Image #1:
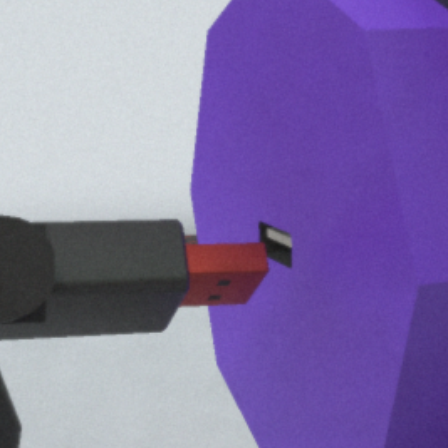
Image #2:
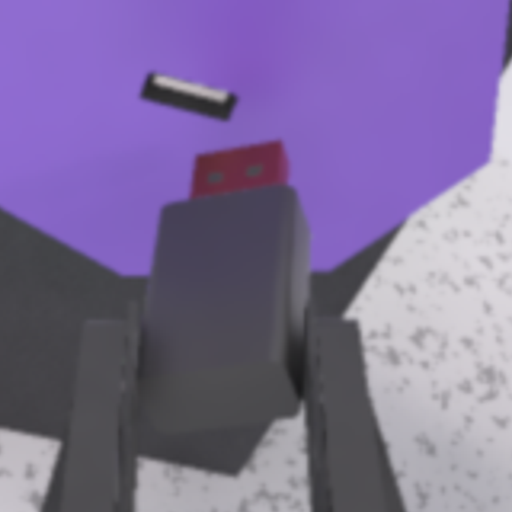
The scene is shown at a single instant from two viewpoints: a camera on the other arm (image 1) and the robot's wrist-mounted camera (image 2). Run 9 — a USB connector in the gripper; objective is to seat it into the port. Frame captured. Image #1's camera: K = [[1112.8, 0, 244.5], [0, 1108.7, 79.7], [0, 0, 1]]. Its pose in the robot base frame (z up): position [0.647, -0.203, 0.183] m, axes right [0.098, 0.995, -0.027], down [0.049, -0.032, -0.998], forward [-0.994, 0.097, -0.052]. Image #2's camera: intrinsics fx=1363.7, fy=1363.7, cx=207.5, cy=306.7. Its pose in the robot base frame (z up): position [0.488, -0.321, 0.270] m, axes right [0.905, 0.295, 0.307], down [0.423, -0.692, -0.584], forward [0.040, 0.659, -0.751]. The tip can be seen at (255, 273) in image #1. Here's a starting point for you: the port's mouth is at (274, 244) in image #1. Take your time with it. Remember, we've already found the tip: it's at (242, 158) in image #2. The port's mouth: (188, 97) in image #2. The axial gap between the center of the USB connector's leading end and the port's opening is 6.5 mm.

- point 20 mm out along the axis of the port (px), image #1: (146, 257)
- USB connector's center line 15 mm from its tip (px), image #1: (152, 277)
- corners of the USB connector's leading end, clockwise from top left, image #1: (265, 241), (270, 271), (246, 304), (242, 276)
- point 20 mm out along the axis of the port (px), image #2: (180, 207)
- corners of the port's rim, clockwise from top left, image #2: (148, 70), (240, 95), (228, 122), (137, 98)
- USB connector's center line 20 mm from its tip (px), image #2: (231, 265)
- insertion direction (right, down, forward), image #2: [0.04, -0.78, 0.62]
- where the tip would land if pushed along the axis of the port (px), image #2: (243, 124)
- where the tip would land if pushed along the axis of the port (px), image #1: (297, 269)
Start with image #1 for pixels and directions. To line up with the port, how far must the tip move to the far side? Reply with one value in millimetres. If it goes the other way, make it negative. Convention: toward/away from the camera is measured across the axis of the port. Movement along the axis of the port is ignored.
+8
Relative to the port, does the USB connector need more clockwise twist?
Yes.
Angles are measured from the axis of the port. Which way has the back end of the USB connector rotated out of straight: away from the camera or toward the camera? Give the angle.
Away from the camera, 3°
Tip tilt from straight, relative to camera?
3° toward the camera.
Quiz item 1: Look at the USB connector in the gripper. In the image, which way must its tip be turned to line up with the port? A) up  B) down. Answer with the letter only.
A
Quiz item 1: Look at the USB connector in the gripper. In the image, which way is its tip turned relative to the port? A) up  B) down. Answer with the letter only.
B
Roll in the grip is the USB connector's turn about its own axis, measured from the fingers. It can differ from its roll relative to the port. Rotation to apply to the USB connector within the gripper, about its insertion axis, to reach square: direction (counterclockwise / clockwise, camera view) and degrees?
clockwise, 16°
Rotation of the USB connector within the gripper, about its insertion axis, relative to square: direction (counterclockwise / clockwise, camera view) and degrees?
counterclockwise, 16°
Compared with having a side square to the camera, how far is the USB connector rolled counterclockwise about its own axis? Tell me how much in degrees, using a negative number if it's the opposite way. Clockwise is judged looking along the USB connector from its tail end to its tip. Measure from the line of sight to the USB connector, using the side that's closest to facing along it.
+23
